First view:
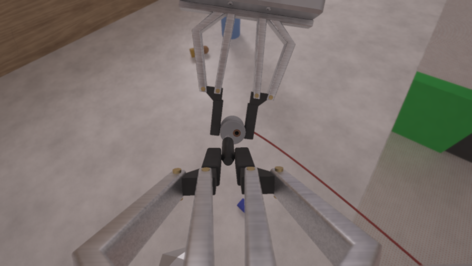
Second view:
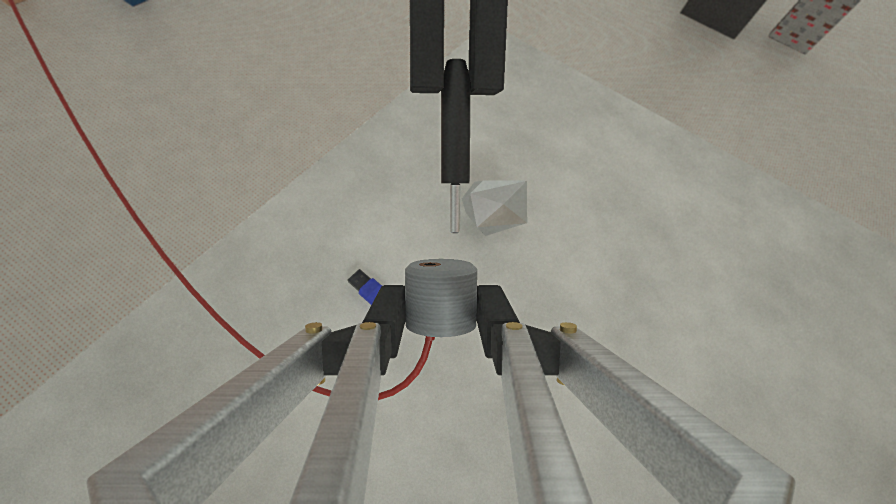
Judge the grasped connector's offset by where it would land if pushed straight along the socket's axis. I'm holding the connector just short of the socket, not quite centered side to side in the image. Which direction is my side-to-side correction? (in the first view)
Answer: Rightward.
